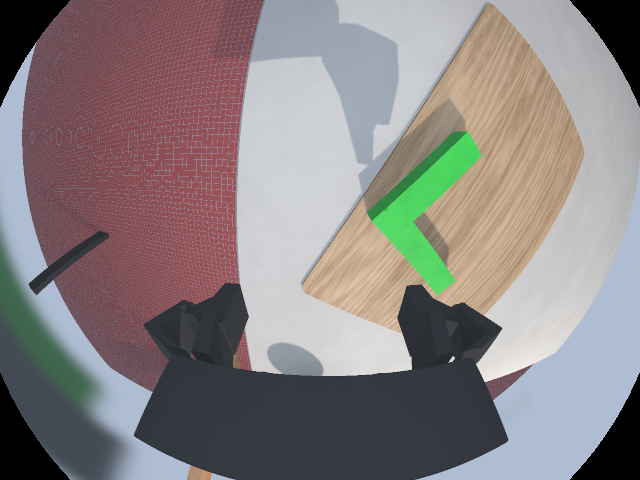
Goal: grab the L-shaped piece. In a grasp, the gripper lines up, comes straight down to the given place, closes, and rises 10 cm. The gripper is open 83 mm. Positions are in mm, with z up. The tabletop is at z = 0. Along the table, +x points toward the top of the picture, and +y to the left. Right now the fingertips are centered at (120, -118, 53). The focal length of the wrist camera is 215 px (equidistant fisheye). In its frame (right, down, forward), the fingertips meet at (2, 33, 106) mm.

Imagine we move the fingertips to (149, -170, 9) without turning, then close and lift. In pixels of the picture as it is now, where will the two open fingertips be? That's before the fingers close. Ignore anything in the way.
(339, 220) and (454, 223)

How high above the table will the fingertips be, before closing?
9 mm

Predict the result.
It's held firmly, and lifts cleanly.
